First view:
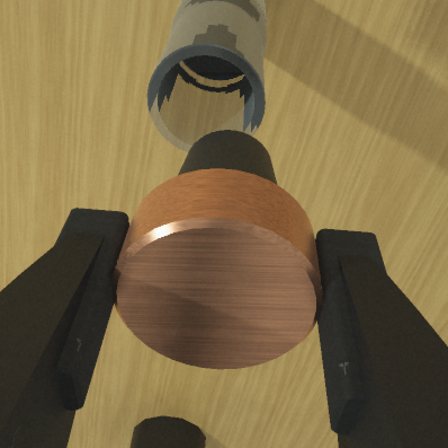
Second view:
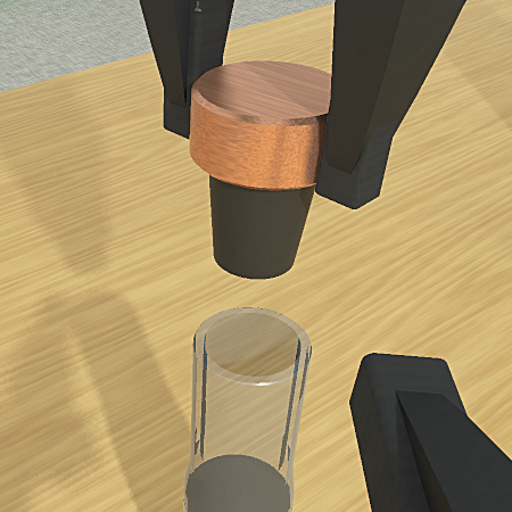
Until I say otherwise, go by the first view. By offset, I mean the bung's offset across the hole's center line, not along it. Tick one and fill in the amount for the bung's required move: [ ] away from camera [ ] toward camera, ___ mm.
Toward camera, 6 mm
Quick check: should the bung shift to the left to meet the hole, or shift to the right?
It should shift to the left.
